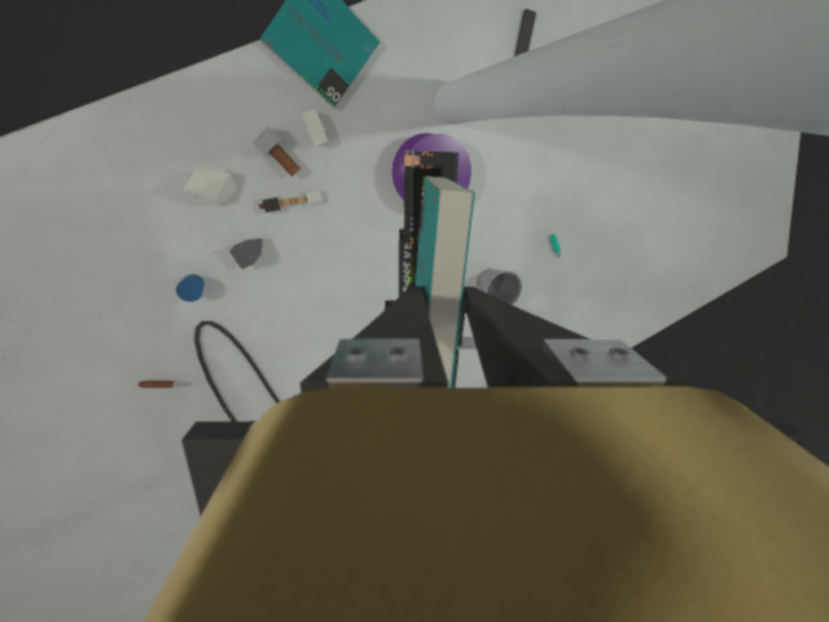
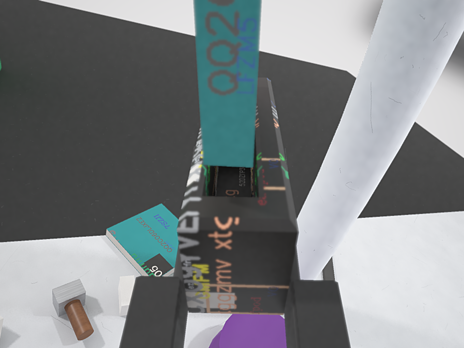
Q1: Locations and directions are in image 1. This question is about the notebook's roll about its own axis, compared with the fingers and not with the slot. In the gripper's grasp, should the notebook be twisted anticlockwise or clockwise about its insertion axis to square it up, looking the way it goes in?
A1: Anticlockwise

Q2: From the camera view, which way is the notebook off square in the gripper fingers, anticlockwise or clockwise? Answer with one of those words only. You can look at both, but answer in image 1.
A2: clockwise

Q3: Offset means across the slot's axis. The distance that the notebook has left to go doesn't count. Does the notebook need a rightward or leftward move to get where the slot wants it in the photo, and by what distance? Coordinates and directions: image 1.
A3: Leftward, 1.6 mm

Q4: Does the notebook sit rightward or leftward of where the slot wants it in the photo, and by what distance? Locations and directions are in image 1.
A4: Rightward, 1.6 mm

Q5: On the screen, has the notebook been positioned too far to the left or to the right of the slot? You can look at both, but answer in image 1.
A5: It has been positioned too far to the right.

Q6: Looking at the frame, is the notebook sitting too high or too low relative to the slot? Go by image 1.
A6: Too low

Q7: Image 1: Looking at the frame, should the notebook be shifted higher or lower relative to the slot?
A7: Higher

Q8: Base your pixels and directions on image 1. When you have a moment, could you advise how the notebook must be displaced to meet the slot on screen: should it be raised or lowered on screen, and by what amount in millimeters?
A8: Raised, 2.9 mm

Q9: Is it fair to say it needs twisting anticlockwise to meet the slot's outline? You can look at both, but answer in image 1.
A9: Yes
